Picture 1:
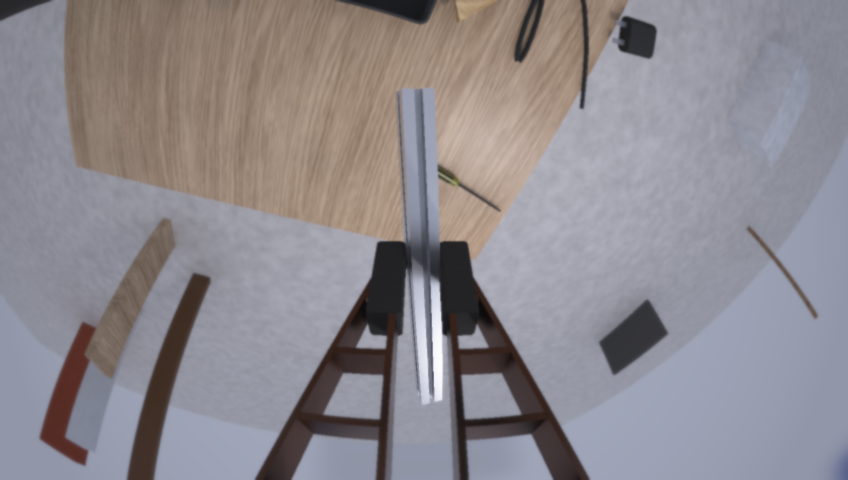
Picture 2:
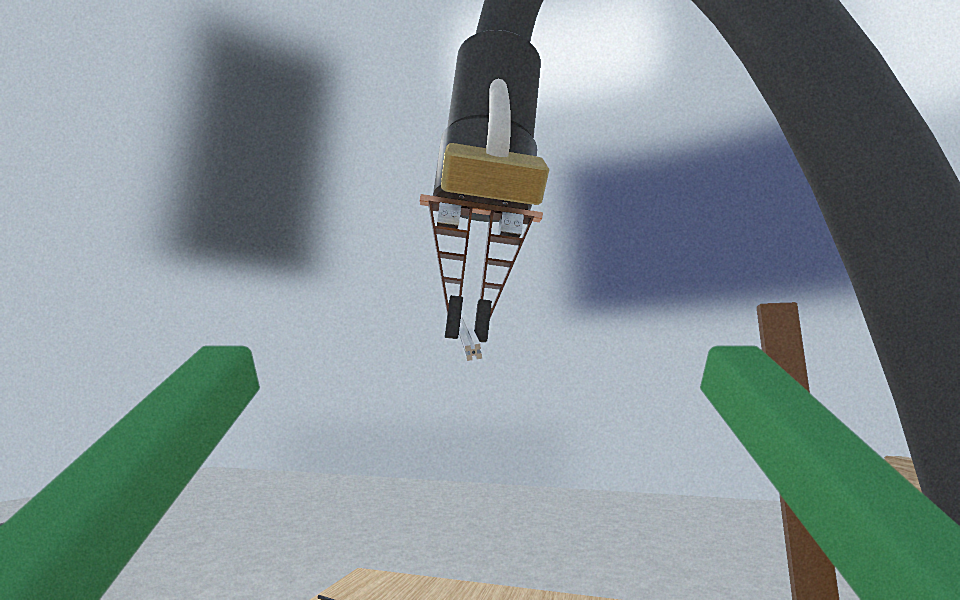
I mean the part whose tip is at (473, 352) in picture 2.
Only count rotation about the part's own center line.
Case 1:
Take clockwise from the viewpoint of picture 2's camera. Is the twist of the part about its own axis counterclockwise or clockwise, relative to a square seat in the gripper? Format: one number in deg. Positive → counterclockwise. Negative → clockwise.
16

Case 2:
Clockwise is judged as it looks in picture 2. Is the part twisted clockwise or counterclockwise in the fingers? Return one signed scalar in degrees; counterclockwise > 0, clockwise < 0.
16

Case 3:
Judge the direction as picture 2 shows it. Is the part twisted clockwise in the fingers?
No

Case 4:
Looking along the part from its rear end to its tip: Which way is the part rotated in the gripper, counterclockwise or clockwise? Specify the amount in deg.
Clockwise, 16°
